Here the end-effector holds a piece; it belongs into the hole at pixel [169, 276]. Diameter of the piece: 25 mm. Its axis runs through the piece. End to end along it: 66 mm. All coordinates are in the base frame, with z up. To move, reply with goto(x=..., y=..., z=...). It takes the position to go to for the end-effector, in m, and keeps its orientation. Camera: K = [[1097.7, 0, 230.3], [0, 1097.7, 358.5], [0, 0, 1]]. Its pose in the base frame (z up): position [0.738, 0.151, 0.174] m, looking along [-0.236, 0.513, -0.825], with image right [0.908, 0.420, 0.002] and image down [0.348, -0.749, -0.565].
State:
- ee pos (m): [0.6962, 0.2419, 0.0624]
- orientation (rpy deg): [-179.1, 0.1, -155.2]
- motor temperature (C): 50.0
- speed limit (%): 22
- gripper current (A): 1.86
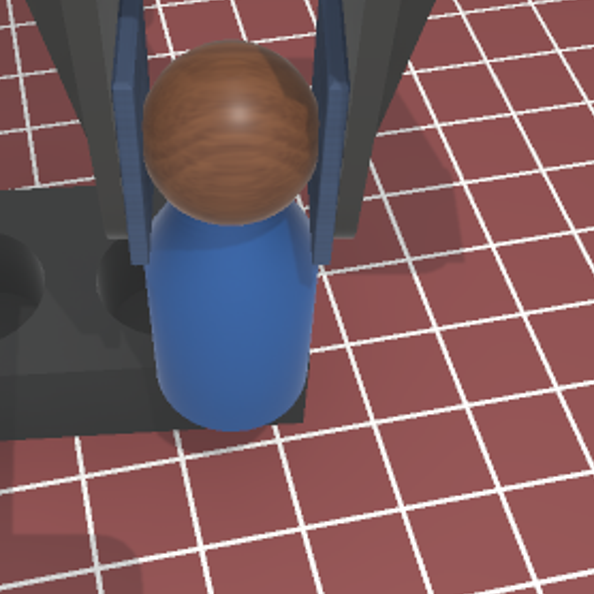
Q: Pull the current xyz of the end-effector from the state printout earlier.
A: [0.6962, 0.2419, 0.0624]
